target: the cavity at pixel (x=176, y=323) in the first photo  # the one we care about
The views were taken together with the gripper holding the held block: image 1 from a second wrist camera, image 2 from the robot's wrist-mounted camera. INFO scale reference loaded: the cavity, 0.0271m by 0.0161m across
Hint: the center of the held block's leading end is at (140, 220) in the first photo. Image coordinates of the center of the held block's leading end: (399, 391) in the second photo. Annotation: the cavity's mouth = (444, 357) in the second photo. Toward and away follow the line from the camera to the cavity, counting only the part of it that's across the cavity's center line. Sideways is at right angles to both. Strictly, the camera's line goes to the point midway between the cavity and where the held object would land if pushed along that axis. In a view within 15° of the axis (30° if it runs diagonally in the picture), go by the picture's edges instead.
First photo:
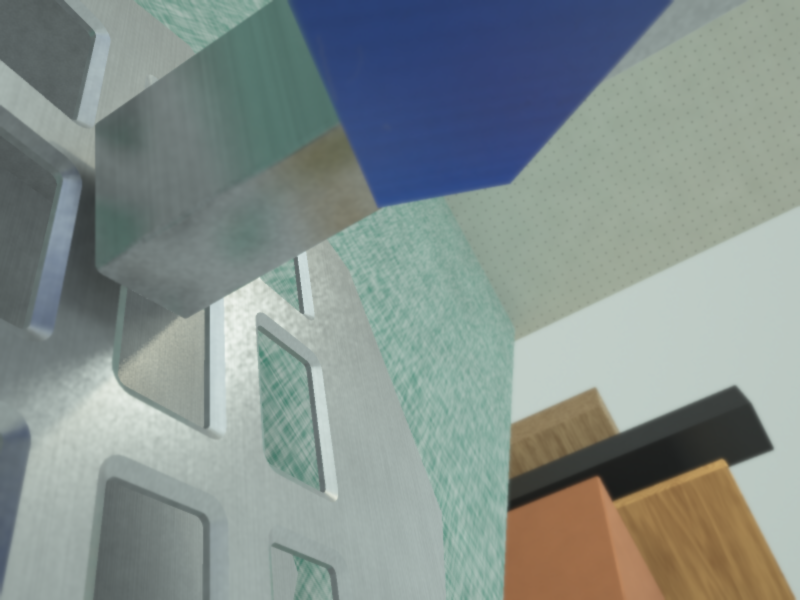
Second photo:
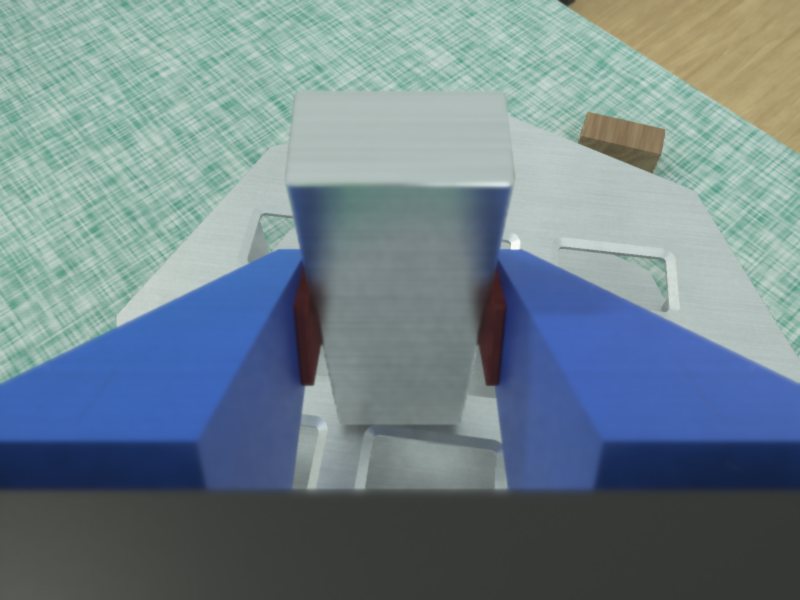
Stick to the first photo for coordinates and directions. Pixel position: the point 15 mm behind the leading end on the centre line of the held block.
(228, 164)
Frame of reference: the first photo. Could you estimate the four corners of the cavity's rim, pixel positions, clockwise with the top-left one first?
(139, 224), (215, 283), (216, 428), (124, 377)
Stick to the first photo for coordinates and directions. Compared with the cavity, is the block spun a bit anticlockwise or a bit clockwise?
anticlockwise
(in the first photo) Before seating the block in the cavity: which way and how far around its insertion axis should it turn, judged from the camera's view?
clockwise 8°
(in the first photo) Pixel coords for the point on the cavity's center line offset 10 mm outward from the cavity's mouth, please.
(233, 290)
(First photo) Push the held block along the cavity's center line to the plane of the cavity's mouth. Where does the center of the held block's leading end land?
(119, 233)
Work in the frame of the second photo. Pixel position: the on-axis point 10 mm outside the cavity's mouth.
(447, 337)
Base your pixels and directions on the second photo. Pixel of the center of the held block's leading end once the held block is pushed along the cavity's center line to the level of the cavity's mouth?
(399, 397)
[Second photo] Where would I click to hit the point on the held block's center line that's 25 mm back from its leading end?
(399, 339)
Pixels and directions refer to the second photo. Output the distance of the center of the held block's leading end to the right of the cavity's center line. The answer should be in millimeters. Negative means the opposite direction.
-9.5
